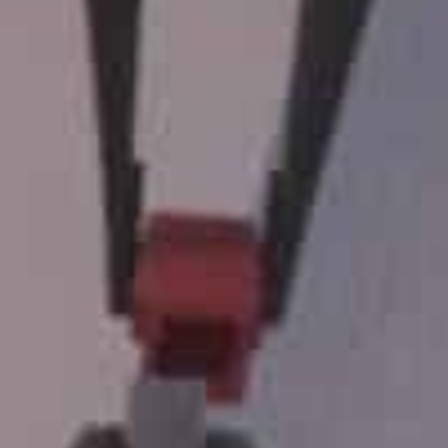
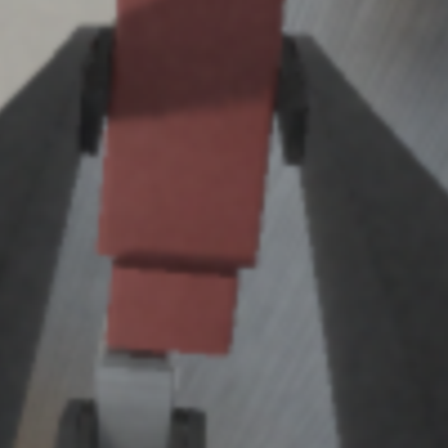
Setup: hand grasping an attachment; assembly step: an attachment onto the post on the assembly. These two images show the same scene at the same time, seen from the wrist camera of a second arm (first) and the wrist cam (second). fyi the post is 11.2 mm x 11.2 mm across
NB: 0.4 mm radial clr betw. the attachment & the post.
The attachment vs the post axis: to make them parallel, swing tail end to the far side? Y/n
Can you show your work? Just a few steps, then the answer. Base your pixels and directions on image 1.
Leading end at [195, 355]
50 mm back along its center line: [199, 240]
If it were straight, that would be at [195, 160]
The difference has a component of 70.7 px to the far side
At about 4.22 px/mm, that's 70.7 / 4.22 = 16.8 mm
Its tail end leans asin(16.8 / 50) = 20° that way, so its leading end points to the near side
Answer: No

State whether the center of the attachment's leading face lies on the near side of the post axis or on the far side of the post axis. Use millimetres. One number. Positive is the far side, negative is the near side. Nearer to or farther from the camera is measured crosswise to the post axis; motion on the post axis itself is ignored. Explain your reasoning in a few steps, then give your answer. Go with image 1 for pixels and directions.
Image 1: leading end at [195, 355], post at [165, 398]
Image 2: leading end at [169, 327], post at [139, 336]
Let g be the gap along the axis, d the offset away from image 1's camera, and s the offset to the right in image 1
s ≈ 4.4 mm
In image 1 it looks 6.5 mm out along the axis: 0.74 g - 0.67 d + 0.01 s = 6.5
In image 2 it looks 1.3 mm out along the axis: 0.72 g + 0.69 d - 0.07 s = 1.3
Solving: g = 5.6 mm, d = -3.5 mm
Answer: -3.5
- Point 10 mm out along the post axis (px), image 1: [166, 350]
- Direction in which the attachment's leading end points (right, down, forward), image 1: [-0.09, 0.43, -0.90]
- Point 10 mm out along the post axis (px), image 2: [141, 284]
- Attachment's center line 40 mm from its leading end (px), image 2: [197, 42]
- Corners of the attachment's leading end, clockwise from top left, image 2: [113, 299], [226, 309], [230, 357], [104, 346]
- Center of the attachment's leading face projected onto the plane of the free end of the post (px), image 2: [167, 355]
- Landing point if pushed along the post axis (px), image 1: [195, 383]

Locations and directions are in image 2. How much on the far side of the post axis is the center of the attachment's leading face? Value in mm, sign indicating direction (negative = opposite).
-3.8

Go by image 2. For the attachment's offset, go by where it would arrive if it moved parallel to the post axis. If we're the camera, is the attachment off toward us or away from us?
toward us
